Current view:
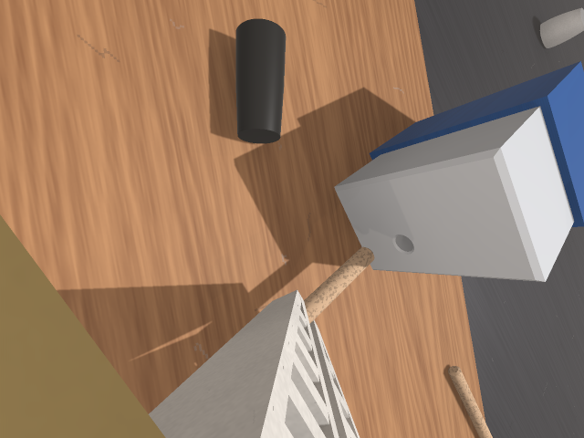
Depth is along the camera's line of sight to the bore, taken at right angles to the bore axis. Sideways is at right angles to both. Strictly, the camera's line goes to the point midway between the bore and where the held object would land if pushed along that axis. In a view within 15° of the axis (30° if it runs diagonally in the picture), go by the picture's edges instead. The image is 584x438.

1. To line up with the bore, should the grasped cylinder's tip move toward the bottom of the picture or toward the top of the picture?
down

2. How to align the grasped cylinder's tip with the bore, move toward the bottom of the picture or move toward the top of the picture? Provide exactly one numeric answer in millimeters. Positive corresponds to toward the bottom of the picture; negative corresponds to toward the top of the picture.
+5.9

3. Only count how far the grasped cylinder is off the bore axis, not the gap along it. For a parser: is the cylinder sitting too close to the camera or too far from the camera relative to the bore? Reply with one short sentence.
It is too far from the camera.

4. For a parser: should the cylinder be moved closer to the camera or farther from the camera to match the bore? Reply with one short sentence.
It should be moved closer to the camera.

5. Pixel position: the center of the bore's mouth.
[403, 244]

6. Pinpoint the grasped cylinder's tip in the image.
[368, 252]

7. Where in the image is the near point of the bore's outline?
[408, 239]

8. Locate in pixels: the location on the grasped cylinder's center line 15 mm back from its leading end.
[340, 279]

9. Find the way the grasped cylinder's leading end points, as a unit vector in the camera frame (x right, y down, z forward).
[0.69, -0.49, 0.53]

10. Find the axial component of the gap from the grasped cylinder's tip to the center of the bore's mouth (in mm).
7.1

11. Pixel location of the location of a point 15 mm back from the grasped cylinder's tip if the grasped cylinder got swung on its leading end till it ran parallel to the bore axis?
[340, 279]

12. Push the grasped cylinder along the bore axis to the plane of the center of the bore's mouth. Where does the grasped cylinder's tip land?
[380, 241]
